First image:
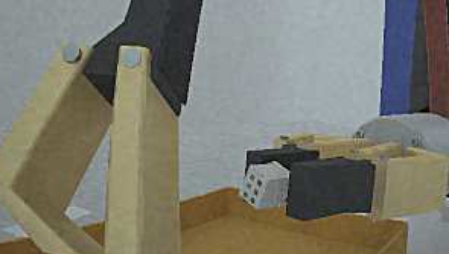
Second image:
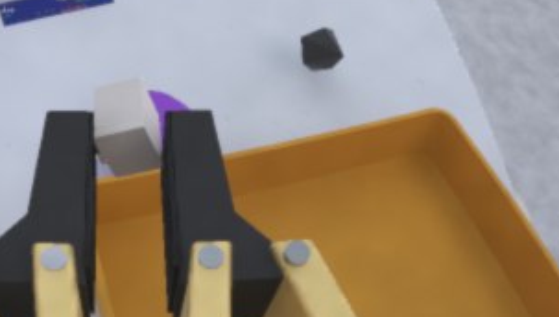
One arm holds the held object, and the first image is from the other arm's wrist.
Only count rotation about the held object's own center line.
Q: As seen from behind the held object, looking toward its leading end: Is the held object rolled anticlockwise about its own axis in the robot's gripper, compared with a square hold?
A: Yes

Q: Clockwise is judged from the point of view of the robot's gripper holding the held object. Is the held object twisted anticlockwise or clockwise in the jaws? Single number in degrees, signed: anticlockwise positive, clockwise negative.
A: 19

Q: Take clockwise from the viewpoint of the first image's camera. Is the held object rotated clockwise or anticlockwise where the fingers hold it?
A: Clockwise

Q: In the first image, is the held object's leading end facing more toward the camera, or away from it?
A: Toward

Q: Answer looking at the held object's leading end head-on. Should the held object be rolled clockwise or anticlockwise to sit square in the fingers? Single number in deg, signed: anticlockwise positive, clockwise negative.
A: 19
